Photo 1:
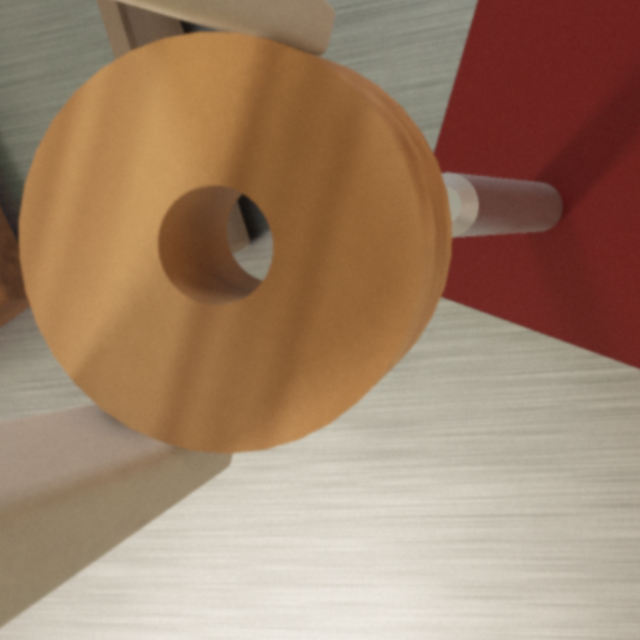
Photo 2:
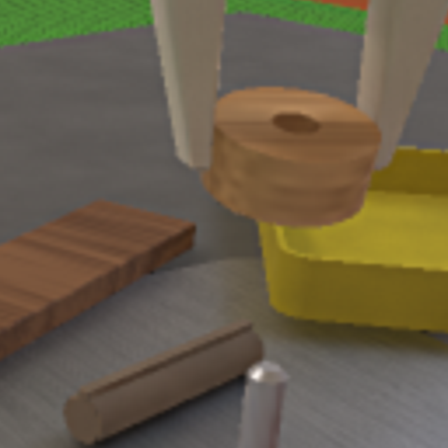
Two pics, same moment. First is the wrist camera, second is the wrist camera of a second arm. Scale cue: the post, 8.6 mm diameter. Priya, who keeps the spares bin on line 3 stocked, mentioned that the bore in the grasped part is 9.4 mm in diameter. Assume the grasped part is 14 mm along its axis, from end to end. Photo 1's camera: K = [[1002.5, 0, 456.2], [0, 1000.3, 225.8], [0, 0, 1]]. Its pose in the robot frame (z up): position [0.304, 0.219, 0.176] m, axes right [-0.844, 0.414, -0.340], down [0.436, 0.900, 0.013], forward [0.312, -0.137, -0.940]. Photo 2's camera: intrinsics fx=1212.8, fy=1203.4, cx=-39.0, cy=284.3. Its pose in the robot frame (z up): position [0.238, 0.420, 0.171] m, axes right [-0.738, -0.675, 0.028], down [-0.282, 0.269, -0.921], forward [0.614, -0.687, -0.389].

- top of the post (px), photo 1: [443, 205]
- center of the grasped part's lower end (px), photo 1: [275, 231]
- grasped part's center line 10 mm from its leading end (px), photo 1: [235, 240]
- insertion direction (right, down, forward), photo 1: [0.34, -0.01, 0.94]
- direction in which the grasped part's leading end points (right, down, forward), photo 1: [0.15, -0.07, 0.99]
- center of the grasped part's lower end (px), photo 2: [281, 185]
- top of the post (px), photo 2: [268, 366]
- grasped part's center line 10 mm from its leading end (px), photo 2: [291, 142]
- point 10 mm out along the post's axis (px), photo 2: [274, 325]
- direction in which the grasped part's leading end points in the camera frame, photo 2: [-0.05, 0.82, 0.57]
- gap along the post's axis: 41.7 mm
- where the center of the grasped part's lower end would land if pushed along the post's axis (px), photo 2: [256, 367]
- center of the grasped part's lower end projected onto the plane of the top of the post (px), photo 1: [438, 226]

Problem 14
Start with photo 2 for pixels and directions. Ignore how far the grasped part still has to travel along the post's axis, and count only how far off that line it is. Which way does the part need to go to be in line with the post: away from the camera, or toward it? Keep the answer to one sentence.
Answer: It needs to go away from the camera.

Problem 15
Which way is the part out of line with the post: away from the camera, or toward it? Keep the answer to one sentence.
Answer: It is out of line toward the camera.

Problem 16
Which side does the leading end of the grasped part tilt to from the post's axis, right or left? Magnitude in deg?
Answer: left, 4°

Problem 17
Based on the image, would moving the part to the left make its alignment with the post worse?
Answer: Yes

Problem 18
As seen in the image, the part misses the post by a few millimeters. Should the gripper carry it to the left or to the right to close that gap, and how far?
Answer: To the right, 2.6 mm

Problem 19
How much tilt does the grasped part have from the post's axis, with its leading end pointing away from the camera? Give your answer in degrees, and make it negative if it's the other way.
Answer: 11

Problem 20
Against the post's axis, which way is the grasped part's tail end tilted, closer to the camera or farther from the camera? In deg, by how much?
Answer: closer, 11°

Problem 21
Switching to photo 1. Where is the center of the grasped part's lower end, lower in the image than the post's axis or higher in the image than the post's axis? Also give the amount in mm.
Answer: lower, 2.8 mm

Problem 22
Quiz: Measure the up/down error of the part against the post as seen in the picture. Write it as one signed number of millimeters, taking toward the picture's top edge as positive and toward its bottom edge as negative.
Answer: -2.8 mm
